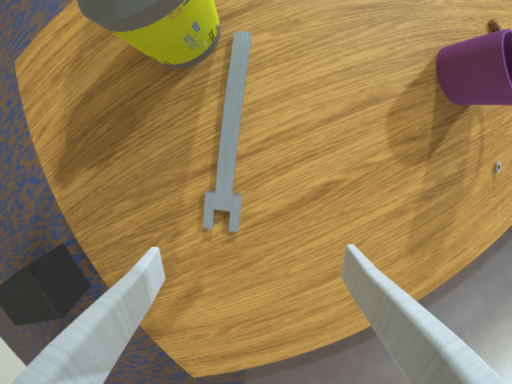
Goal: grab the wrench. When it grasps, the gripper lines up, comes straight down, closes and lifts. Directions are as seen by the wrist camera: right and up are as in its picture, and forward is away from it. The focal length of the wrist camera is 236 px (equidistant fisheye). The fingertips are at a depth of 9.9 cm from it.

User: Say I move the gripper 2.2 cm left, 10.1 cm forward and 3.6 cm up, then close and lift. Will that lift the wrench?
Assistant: Yes

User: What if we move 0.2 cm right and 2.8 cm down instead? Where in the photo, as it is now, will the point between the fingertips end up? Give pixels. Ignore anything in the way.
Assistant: (258, 320)

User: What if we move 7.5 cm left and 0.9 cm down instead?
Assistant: (106, 273)

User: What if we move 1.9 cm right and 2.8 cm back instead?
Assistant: (308, 291)
